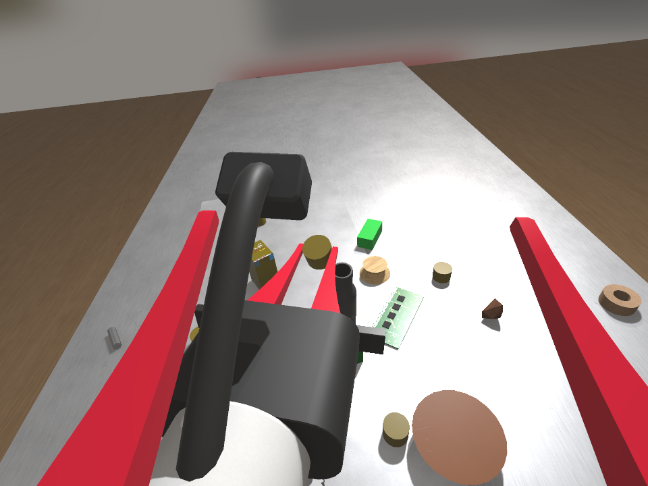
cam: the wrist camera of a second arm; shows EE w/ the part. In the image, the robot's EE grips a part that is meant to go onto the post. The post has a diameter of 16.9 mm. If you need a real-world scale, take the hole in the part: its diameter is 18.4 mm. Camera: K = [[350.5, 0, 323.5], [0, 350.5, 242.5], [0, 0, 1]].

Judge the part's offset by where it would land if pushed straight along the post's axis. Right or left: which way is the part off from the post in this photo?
It's off to the left.
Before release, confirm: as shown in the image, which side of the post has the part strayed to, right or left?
Left
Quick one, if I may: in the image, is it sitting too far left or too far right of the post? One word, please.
left
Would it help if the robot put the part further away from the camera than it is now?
No
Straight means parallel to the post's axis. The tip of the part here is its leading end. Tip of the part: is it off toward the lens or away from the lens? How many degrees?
Away from the lens, 11°
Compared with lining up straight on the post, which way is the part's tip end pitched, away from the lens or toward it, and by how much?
Away from the lens, 11°
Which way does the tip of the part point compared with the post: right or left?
Right
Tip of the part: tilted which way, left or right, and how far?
9° to the right
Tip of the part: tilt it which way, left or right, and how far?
9° to the left
